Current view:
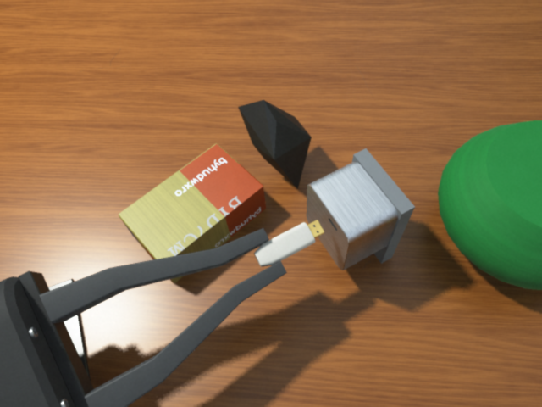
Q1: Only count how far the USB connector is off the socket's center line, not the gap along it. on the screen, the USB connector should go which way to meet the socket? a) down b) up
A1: a
